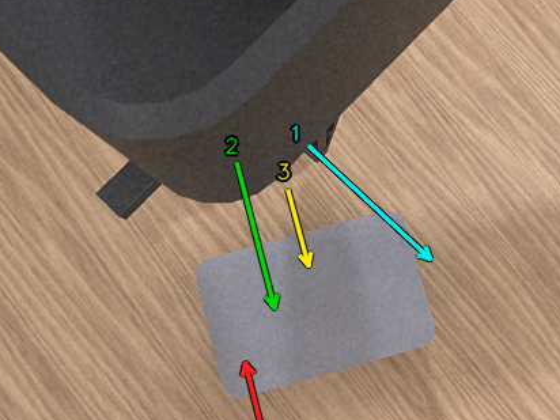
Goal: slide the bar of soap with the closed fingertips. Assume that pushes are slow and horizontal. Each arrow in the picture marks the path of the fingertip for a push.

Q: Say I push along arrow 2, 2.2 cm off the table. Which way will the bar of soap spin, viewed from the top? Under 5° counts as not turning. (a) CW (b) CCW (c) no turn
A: b
